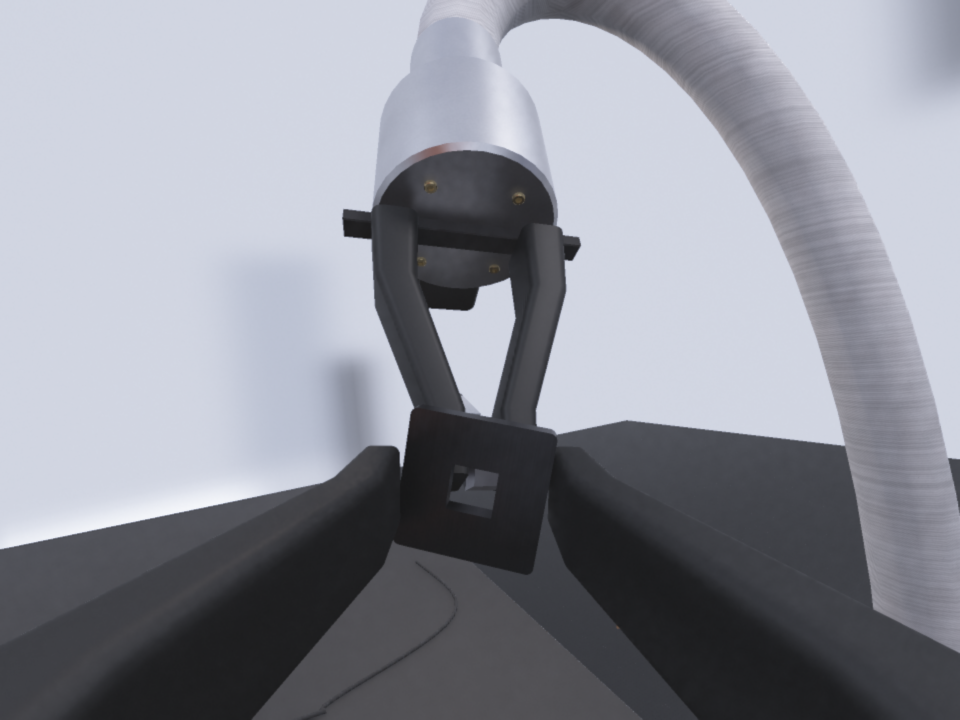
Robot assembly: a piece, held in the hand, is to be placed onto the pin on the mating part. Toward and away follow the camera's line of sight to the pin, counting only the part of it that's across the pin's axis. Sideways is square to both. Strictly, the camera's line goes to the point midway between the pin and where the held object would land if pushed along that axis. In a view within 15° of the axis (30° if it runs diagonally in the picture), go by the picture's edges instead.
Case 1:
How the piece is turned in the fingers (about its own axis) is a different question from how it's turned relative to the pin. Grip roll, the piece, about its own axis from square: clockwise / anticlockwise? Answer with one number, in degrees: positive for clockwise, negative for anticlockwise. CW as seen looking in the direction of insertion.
9
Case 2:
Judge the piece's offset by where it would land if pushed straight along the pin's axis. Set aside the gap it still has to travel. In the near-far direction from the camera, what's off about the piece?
It's too near the camera.
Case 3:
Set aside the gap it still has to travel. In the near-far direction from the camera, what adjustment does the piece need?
Move it farther from the camera.
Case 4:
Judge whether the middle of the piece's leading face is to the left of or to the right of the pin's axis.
left
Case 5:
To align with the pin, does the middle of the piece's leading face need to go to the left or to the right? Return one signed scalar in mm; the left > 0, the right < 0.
-4.1
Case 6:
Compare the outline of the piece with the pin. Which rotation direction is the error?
Clockwise
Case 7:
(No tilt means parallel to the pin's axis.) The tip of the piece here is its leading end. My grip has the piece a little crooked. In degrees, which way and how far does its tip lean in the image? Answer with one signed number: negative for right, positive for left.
-18°
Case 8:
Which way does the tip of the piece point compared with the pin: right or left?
Right
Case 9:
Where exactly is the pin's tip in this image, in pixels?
(486, 474)
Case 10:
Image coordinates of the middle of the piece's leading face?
(474, 483)
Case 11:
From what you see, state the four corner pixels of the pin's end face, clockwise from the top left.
(475, 462), (499, 462), (497, 486), (474, 486)
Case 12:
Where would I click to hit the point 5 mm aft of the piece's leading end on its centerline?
(471, 491)
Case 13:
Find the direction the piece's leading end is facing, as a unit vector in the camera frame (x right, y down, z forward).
[0.15, -0.10, 0.98]
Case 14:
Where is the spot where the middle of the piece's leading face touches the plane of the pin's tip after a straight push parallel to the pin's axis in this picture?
(469, 474)
